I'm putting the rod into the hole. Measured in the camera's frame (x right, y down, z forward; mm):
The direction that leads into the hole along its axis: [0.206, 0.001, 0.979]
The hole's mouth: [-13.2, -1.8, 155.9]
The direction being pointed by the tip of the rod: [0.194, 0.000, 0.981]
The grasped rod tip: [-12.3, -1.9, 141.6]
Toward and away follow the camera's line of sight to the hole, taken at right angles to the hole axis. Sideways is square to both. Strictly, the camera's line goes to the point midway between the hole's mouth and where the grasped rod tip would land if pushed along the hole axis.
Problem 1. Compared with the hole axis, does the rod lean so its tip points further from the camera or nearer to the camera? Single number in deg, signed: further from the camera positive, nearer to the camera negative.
1

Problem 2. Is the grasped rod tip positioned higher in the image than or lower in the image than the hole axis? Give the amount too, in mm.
Higher, 0.2 mm

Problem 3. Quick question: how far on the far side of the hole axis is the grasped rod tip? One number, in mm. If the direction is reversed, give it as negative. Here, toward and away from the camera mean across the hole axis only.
-3.8
